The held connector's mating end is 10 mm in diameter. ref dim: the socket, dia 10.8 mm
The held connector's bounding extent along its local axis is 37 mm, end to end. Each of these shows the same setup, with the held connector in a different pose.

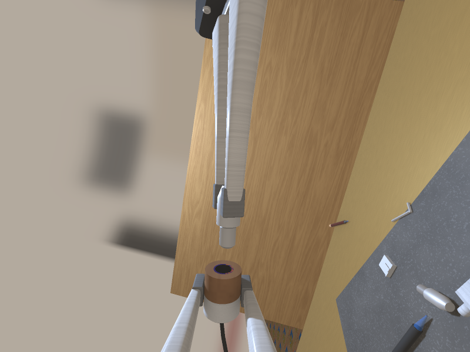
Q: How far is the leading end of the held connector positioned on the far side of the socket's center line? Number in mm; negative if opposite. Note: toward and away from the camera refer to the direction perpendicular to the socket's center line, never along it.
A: -4.2

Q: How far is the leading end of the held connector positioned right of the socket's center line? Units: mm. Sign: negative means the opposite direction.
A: 1.6

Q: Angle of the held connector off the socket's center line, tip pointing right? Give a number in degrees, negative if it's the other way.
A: -0.3
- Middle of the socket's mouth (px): (223, 268)

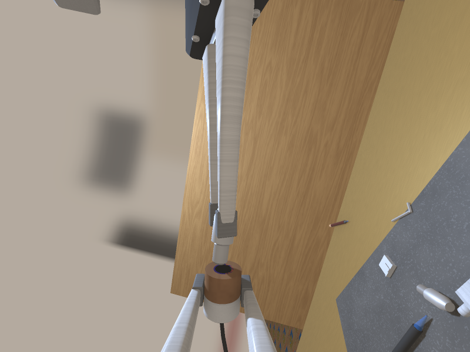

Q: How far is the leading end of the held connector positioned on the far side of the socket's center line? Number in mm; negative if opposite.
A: 3.4

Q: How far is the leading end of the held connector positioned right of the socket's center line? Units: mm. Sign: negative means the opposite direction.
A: -2.7

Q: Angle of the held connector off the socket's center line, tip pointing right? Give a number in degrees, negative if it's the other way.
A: -4.7
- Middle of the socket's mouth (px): (223, 268)

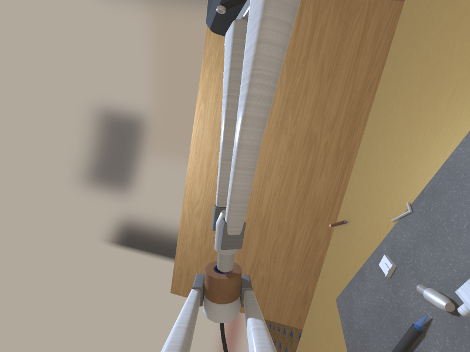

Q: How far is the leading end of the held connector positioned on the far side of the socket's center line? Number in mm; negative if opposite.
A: -3.0

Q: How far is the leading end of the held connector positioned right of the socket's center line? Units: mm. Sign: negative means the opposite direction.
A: 1.0

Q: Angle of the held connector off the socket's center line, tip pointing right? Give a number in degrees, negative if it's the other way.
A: -1.4
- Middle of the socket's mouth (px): (223, 268)

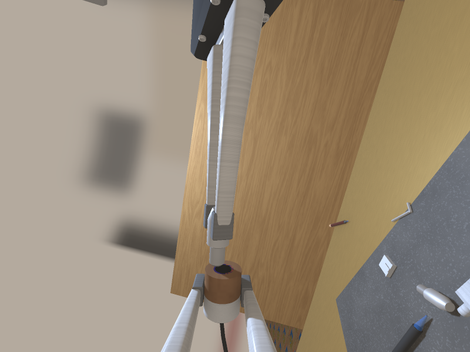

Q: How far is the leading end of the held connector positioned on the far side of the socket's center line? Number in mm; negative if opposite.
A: 3.3

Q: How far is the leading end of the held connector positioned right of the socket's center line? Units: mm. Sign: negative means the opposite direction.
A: -4.5

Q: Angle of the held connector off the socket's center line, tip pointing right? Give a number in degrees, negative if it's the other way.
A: -0.8
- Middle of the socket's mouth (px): (223, 268)

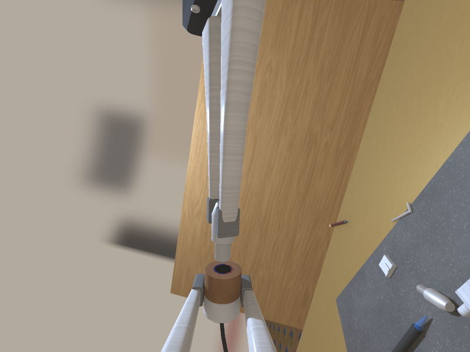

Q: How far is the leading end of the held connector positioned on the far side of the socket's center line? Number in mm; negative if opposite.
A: -1.8

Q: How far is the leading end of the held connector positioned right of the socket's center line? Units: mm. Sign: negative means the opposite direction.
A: -0.9

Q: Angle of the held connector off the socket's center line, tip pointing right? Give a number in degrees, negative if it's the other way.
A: 0.6
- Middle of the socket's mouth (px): (223, 268)

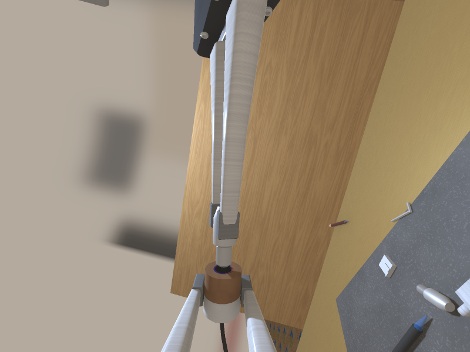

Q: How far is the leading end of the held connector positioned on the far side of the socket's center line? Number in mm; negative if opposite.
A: 0.0

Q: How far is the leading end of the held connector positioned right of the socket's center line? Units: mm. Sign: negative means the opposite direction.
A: 0.0

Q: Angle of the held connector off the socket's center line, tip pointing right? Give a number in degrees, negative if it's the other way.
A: 1.0
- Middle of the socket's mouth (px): (223, 268)

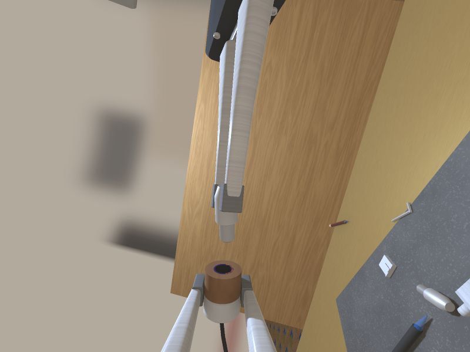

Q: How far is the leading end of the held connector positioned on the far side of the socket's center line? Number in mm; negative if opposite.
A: 4.8

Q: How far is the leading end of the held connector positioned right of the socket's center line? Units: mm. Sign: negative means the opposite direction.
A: 1.7

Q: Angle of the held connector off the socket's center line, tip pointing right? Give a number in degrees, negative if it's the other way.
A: 3.9
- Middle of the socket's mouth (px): (223, 268)

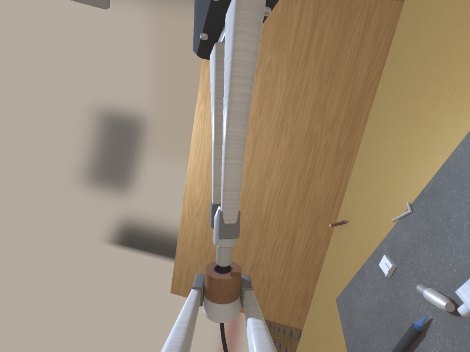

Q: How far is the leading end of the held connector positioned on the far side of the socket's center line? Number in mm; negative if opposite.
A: 0.0

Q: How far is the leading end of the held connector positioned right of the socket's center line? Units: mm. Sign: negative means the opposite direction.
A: 0.0

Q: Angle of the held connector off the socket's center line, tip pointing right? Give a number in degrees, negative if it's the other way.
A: 0.0
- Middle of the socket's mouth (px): (223, 268)
